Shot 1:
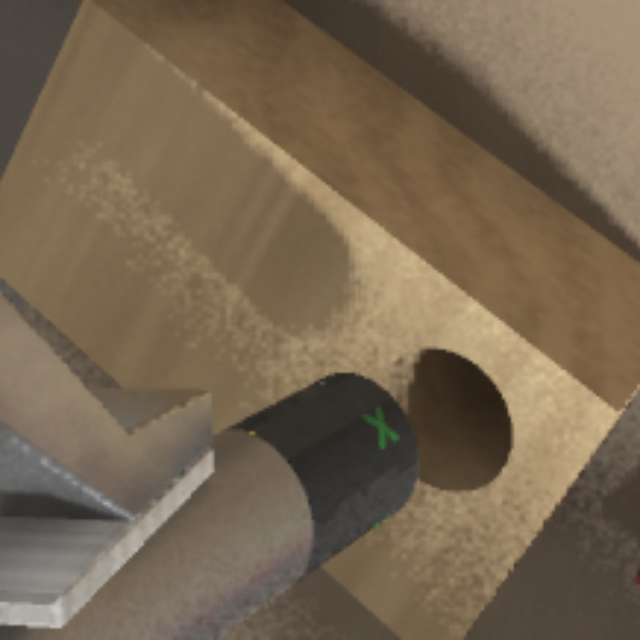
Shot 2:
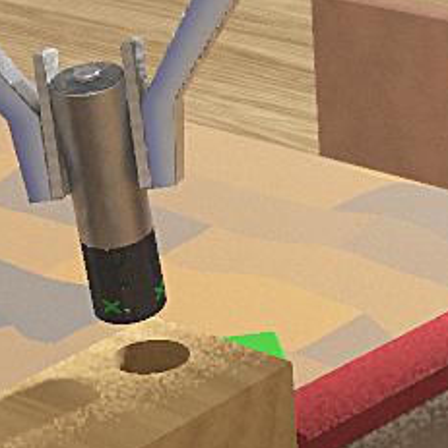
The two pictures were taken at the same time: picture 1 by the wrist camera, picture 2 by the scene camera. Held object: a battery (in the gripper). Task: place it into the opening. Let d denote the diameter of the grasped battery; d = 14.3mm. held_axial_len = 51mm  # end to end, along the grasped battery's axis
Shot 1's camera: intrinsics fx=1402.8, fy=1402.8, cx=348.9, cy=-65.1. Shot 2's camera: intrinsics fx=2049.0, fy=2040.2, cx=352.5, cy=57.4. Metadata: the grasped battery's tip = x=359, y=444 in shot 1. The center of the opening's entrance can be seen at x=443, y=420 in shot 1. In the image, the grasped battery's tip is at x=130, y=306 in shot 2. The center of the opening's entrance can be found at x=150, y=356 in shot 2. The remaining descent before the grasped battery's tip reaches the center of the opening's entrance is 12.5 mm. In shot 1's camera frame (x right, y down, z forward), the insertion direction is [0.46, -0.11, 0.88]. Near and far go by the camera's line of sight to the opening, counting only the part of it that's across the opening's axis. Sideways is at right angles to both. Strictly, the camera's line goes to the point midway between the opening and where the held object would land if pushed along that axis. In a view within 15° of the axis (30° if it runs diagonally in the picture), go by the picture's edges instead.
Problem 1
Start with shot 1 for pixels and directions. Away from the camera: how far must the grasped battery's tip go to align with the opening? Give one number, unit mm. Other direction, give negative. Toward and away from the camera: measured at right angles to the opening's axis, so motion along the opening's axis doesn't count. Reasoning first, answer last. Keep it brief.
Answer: Shot 1: tip at x=359, y=444, opening at x=443, y=420
Shot 2: tip at x=130, y=306, opening at x=150, y=356
Let g be the gap along the axis, d the offset away from shot 1's camera, and s the offset downward in shot 1
s ≈ -4.0 mm
In shot 1 it looks 7.5 mm out along the axis: 0.56 g + 0.83 d + 0.02 s = 7.5
In shot 2 it looks 10.1 mm out along the axis: 0.9 g - 0.37 d + 0.23 s = 10.1
Solving: g = 12.5 mm, d = 0.7 mm
Answer: -0.7

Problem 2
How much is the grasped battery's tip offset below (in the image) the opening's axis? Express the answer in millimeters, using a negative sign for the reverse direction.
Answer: -4.0

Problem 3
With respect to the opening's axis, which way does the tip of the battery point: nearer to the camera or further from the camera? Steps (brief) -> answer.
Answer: Tip at x=359, y=444
30 mm back along its center line: x=148, y=572
If it were straight, that would be at x=187, y=604
The difference has a component of 13.7 px further from the camera
At about 9.4 px/mm, that's 13.7 / 9.4 = 1.5 mm
Its tail end leans asin(1.5 / 30) = 3° that way, so its tip points nearer to the camera
Answer: nearer

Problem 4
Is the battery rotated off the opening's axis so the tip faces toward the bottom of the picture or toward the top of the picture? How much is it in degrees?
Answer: down, 8°
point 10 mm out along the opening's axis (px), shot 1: x=402, y=461
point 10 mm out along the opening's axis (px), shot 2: x=147, y=310
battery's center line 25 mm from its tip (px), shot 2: x=109, y=194
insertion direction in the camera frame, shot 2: [0.05, 0.95, 0.31]
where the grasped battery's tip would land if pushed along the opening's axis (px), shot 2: x=135, y=364
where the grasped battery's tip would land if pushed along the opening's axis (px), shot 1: x=413, y=393
